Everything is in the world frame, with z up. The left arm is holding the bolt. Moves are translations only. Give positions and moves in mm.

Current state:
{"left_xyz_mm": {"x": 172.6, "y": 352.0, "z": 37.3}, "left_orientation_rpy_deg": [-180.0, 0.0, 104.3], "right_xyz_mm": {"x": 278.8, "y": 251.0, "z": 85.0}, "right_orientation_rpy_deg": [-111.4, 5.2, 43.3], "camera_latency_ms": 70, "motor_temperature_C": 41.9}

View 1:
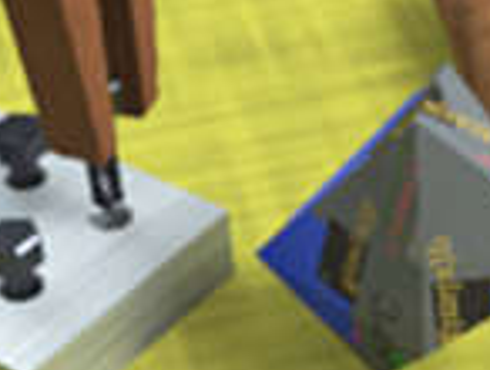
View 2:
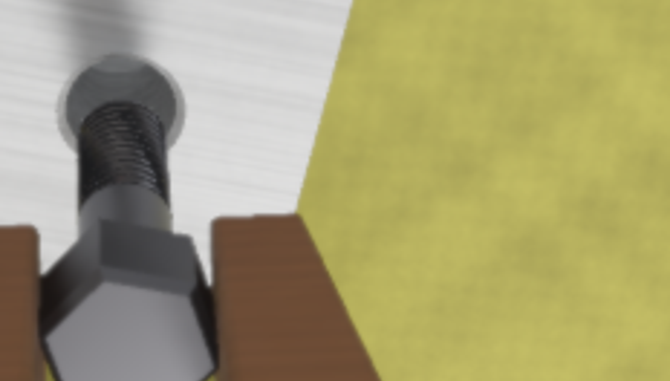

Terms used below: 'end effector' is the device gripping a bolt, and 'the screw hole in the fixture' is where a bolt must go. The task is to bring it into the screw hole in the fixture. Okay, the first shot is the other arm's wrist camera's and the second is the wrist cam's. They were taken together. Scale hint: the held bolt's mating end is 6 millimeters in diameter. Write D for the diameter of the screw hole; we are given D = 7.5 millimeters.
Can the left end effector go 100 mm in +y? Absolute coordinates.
{"x": 172.6, "y": 452.0, "z": 37.3}
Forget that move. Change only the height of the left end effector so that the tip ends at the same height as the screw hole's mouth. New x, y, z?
{"x": 172.6, "y": 352.0, "z": 33.6}
